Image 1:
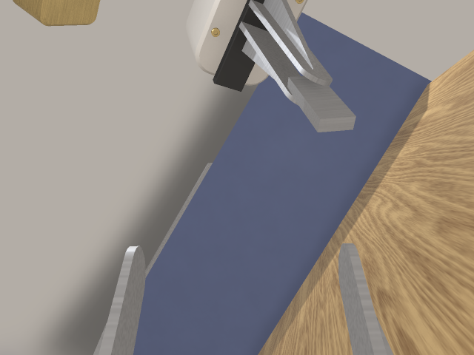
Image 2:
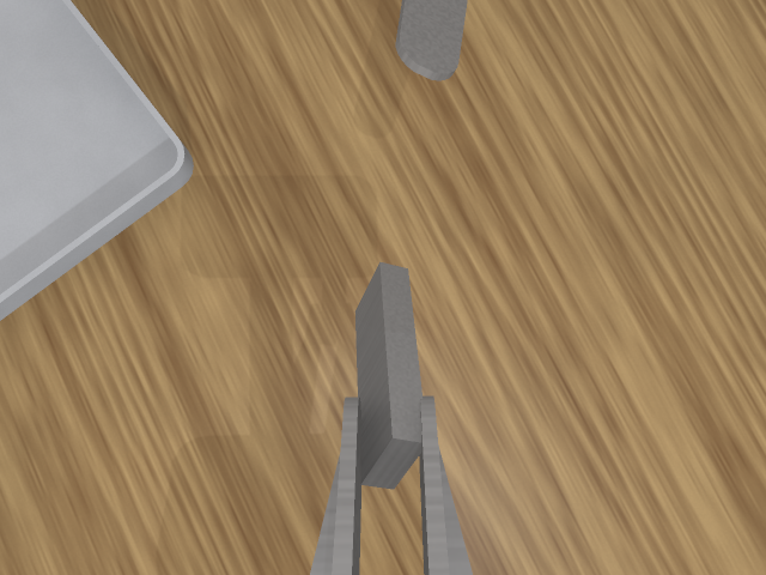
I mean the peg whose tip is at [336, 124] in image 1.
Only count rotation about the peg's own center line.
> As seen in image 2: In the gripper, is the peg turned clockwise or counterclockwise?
Clockwise
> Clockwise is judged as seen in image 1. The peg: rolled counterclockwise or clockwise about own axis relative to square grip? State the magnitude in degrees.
22° counterclockwise
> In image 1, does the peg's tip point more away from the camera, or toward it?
Toward
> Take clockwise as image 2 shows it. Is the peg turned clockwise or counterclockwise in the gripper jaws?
Clockwise
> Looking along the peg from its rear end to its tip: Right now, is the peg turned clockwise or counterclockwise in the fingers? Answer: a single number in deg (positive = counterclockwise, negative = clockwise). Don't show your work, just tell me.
-22
